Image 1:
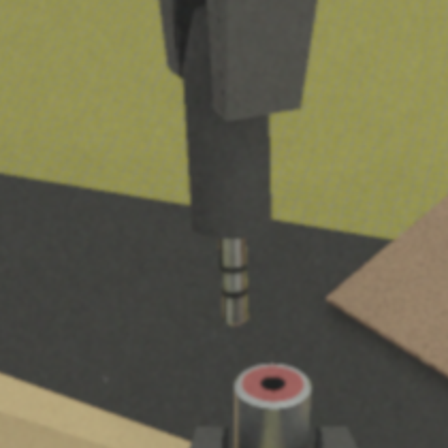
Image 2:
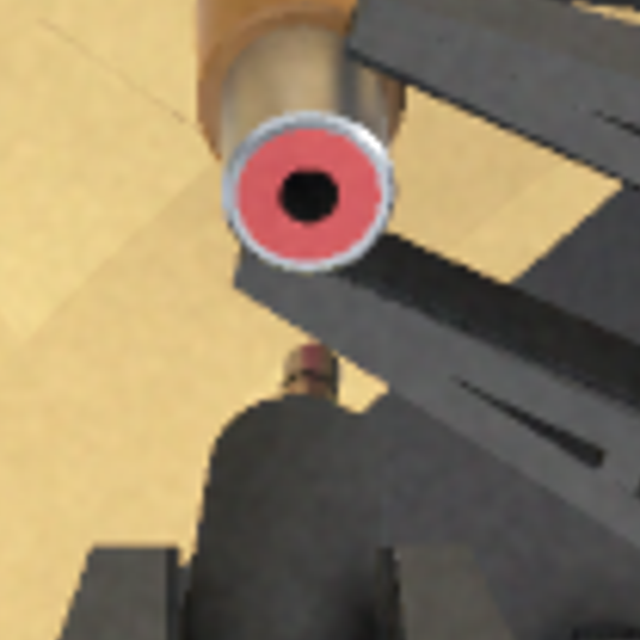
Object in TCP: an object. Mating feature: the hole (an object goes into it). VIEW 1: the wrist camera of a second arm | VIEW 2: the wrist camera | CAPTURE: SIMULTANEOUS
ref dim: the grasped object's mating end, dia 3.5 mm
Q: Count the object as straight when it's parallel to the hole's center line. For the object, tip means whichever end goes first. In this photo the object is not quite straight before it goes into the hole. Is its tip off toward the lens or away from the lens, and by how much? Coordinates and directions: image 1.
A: Toward the lens, 5°
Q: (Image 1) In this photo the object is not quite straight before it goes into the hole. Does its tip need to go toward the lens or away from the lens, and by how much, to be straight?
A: Away from the lens, 5°
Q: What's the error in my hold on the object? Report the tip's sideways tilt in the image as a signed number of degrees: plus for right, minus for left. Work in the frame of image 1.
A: 2°
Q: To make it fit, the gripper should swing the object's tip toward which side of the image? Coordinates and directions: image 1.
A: Left
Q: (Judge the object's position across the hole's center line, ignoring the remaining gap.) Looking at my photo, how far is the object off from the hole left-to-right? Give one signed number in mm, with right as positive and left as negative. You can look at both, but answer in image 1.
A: -5 mm
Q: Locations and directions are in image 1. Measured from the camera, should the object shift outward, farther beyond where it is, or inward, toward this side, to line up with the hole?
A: Outward
